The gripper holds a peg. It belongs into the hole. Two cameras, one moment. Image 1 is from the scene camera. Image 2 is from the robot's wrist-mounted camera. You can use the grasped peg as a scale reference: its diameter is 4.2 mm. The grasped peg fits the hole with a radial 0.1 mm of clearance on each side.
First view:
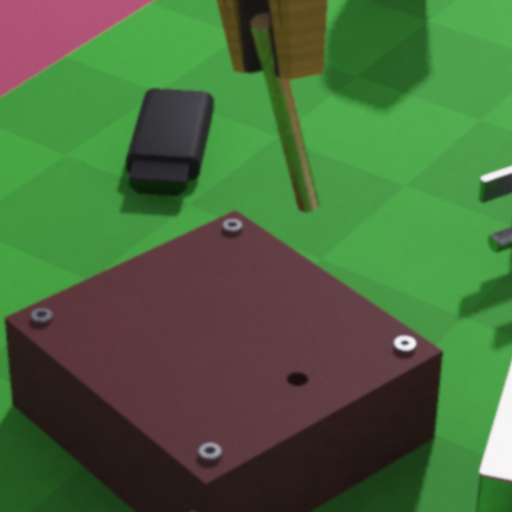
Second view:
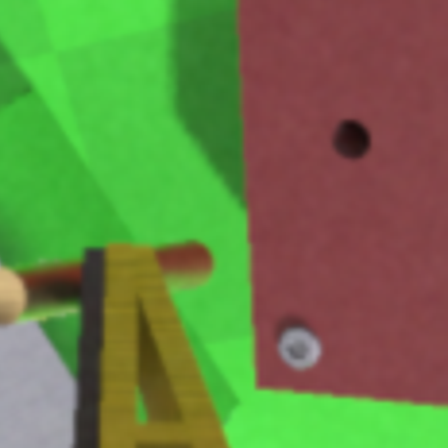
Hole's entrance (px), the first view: (297, 379)
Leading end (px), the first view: (308, 204)
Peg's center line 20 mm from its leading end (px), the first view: (288, 122)
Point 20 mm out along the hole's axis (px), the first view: (300, 297)
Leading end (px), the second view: (192, 263)
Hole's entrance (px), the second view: (351, 139)
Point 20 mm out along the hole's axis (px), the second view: (294, 197)
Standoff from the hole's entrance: 42.9 mm
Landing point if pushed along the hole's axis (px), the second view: (329, 129)
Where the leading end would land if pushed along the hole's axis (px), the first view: (301, 386)
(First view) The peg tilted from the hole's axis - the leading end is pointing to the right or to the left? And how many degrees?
12 deg right
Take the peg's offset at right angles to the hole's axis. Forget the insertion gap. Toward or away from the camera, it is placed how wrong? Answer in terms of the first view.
Too much toward the camera
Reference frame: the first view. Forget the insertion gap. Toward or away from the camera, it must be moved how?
Away from the camera
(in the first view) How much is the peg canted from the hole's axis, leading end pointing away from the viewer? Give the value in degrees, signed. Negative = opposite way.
10
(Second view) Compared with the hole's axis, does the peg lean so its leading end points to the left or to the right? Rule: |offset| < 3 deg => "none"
none
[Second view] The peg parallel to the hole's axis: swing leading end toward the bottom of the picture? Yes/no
No
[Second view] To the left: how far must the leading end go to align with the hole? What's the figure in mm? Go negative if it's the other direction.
-2.3
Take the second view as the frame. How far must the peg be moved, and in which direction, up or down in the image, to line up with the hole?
0.8 mm down
